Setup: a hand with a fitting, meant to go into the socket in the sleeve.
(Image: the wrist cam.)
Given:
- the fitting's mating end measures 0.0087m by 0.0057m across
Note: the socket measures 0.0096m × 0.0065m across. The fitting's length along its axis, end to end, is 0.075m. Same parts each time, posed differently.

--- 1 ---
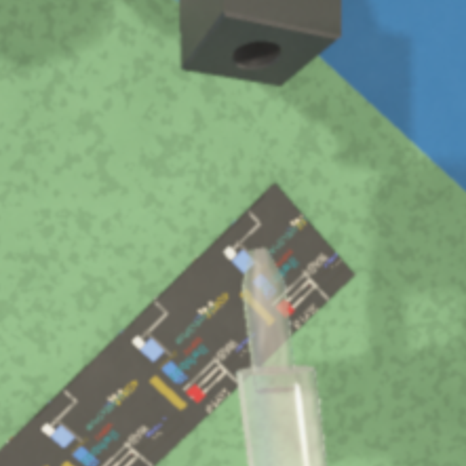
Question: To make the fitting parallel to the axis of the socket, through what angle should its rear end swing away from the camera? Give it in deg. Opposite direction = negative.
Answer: -2
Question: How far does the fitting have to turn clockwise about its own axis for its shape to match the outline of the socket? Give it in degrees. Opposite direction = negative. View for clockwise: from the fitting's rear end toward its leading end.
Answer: -1
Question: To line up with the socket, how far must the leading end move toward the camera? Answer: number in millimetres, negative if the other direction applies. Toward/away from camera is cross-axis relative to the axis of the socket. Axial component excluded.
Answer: -1

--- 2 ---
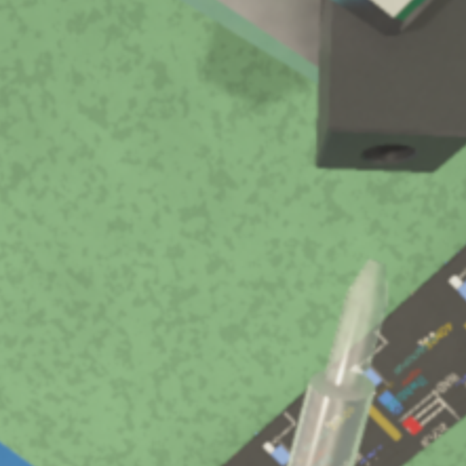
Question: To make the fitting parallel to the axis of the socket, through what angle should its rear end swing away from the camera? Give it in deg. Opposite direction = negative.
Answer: -7
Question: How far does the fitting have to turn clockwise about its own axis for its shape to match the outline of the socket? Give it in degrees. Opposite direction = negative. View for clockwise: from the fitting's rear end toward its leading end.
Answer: 17
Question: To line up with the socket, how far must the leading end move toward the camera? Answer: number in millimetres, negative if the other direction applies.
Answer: 6

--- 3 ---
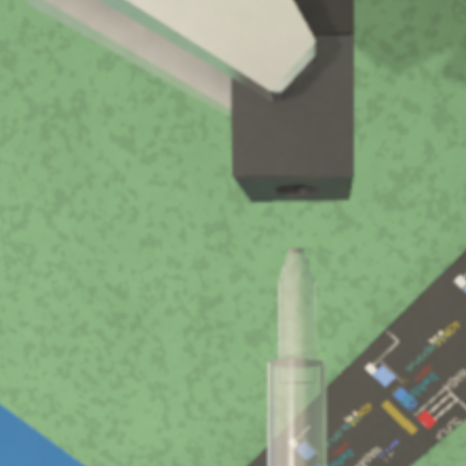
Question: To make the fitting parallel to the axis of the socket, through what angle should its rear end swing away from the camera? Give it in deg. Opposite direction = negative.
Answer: 8
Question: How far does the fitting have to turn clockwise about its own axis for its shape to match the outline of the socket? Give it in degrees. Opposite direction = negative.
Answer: -3
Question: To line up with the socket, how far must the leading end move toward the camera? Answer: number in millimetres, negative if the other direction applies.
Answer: 0

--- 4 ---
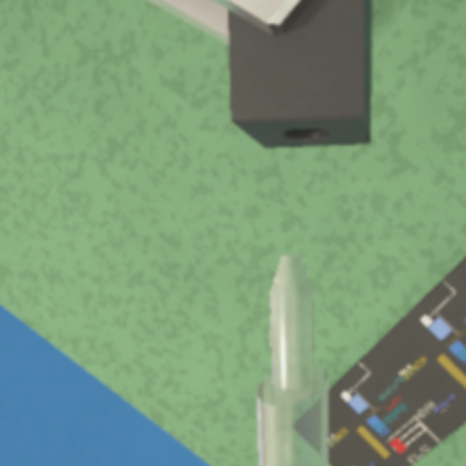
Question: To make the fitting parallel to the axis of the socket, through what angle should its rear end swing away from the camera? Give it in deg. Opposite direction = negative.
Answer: -7
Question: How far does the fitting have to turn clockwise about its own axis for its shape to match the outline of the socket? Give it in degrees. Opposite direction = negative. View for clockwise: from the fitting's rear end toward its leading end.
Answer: 4
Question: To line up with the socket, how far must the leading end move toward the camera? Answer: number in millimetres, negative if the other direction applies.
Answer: -8

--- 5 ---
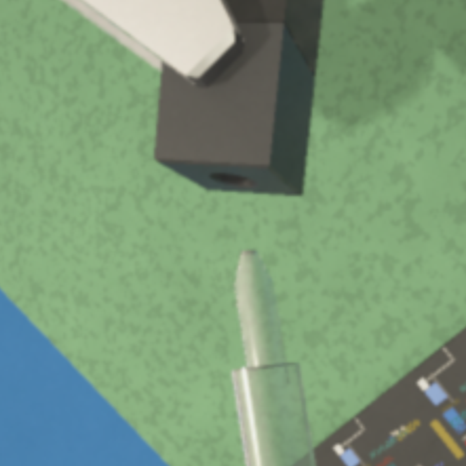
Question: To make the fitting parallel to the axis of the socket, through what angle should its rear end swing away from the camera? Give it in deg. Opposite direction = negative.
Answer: 7
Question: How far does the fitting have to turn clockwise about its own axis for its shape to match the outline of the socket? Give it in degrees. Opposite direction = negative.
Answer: 0
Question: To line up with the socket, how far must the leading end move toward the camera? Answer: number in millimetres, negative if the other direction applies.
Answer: -1

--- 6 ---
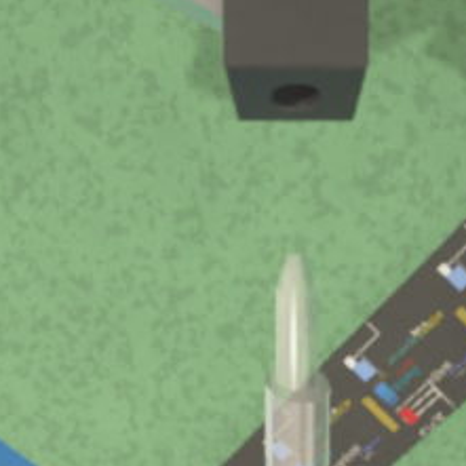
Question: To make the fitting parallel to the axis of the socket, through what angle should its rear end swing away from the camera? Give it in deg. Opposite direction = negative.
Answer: -12
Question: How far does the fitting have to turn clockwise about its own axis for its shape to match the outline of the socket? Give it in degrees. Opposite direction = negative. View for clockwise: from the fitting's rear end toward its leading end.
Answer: -5
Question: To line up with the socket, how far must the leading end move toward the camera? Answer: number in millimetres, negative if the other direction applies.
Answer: 0

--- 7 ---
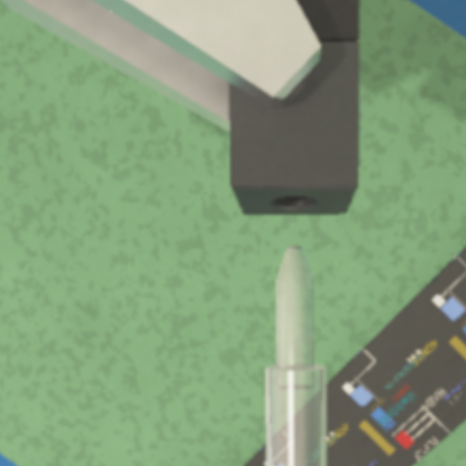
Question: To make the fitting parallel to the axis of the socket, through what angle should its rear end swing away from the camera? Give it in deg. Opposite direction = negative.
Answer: 0
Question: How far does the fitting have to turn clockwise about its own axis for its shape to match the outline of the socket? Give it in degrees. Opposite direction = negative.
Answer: 0
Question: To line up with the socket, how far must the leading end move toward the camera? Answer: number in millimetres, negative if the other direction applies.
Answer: 0

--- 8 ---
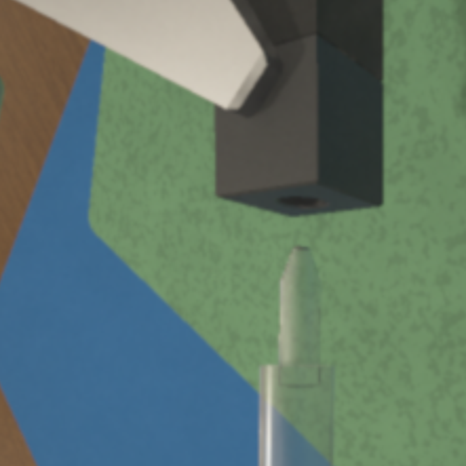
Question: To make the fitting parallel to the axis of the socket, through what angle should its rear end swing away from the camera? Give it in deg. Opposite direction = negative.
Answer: 2
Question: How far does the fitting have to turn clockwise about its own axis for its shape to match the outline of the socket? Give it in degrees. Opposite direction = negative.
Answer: -11
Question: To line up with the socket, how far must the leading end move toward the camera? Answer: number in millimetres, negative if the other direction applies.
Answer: 0
